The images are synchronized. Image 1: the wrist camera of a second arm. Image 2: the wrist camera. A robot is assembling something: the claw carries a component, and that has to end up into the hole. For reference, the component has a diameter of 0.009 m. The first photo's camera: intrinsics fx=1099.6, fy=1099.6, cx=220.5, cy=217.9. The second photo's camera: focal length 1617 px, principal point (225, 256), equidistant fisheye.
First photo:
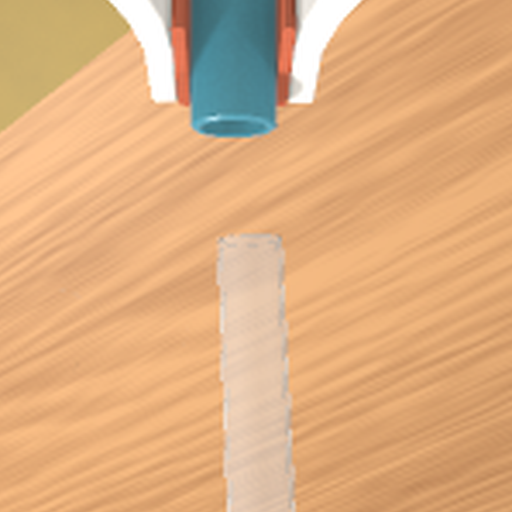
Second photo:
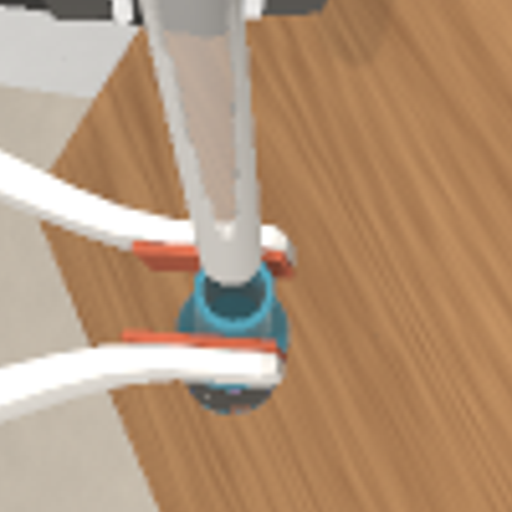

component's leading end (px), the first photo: (249, 239)
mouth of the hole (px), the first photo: (233, 128)
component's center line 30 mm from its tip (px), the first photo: (258, 459)
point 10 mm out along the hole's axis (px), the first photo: (233, 197)
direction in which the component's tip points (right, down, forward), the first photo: [-0.04, -0.98, 0.20]
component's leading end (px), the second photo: (231, 254)
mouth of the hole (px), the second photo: (234, 289)
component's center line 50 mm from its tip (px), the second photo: (214, 148)
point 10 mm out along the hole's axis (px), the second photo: (234, 277)
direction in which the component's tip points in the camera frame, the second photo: [0.04, 0.24, 0.97]
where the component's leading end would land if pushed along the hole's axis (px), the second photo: (230, 275)
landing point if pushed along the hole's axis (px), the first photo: (249, 127)
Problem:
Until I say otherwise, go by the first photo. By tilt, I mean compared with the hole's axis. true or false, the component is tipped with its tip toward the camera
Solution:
false
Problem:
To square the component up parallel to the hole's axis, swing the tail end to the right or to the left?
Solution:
left
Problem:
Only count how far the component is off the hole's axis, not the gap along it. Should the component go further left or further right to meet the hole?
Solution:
left
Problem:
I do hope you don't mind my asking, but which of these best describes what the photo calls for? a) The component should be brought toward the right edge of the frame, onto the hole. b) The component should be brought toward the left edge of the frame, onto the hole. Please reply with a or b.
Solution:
b
